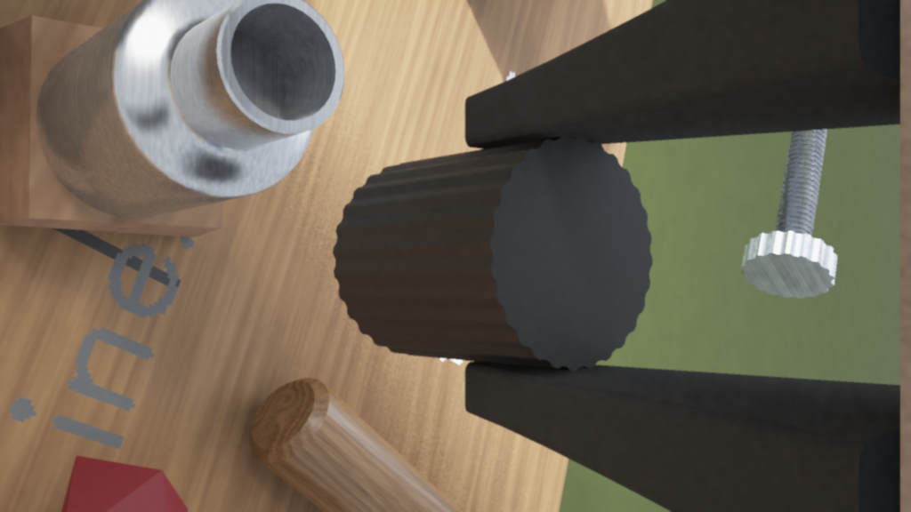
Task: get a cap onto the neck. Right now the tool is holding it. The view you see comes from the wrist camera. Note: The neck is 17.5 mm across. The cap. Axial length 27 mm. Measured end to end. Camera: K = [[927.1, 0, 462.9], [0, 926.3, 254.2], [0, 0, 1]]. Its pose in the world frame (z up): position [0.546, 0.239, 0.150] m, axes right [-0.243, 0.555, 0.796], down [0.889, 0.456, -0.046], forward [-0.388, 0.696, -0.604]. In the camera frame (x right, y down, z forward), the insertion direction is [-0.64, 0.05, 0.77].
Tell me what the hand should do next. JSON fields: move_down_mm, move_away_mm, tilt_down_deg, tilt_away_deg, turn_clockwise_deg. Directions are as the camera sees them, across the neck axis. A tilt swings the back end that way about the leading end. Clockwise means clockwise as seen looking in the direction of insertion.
{"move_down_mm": -26.7, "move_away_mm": -5.1, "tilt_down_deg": -2, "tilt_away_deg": 0, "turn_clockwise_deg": 0}

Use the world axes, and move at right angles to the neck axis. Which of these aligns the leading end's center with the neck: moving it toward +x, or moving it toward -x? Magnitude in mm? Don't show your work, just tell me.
-x, 16.8 mm

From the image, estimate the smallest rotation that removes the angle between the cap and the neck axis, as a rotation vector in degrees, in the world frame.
[1, -1, 0]

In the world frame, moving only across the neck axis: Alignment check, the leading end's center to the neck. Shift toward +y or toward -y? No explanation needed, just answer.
-y

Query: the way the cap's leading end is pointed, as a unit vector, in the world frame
[-0.12, 0.19, -0.98]
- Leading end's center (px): (415, 258)
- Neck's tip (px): (285, 62)
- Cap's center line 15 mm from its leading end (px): (498, 255)
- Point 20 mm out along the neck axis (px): (379, 21)
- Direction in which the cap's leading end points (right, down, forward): [-0.64, 0.03, 0.77]
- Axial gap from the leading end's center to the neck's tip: 9.2 mm
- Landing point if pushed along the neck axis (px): (372, 262)
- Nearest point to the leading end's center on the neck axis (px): (325, 44)
